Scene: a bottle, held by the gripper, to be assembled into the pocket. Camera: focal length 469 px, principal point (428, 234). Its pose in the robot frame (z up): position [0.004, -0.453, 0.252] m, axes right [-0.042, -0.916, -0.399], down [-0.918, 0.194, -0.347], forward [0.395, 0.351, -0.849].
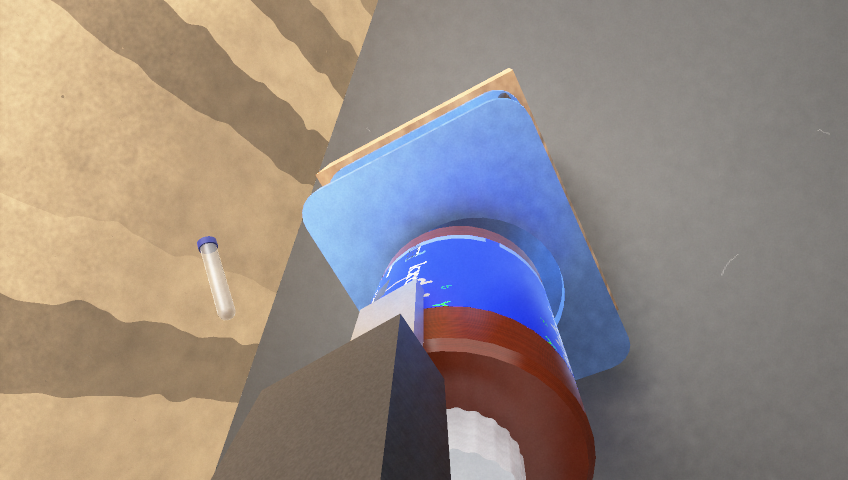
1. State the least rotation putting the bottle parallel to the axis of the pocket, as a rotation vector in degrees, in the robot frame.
[-1, -2, -1]
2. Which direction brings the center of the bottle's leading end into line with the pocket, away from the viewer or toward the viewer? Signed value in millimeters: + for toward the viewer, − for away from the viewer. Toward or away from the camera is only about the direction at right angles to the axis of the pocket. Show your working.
Leading end at (460, 302), pocket at (476, 298)
Gap along the axis ≈ 7.7 mm
Pushed straight in, it lands at (461, 293)
Its miss has a component of 4.7 px toward the viewer
Scale that way ≈ 2.15 px/mm
Offset = 4.7 / 2.15 = 2.2 mm
=> -2.2
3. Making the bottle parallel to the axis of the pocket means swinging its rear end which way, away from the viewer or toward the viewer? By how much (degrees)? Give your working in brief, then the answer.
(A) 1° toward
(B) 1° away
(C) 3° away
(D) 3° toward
If it were straight, the bottle would be seen about 30° from end-on
It's seen about 27° from end-on
Its rear end leans 30 - 27 = 3° toward the viewer, so its leading end points away from the viewer
=> C
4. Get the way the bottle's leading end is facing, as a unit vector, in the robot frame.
[0.66, 0.19, -0.72]
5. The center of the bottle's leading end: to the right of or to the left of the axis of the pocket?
Left
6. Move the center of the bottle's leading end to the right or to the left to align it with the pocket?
Right
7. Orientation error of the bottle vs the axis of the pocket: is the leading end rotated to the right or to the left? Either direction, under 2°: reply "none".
none
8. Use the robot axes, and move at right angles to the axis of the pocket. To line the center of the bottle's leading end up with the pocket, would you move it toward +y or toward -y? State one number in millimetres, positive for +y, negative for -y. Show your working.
Move to the right ≈ 6.4 mm, along [-0.10, -0.94, -0.33]
Move away from the viewer ≈ 2.2 mm, along [-0.71, 0.30, -0.63]
y: 6.4 × -0.94 + 2.2 × 0.3 = -5.4 mm
=> -5.4
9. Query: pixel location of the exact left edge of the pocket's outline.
(392, 294)
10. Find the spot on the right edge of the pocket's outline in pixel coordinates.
(564, 301)
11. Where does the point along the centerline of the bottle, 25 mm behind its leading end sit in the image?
(459, 335)
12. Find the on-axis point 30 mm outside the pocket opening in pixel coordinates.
(477, 340)
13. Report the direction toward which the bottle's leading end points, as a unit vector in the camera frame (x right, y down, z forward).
[0.09, -0.32, 0.94]
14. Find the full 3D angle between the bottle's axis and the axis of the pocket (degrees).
3
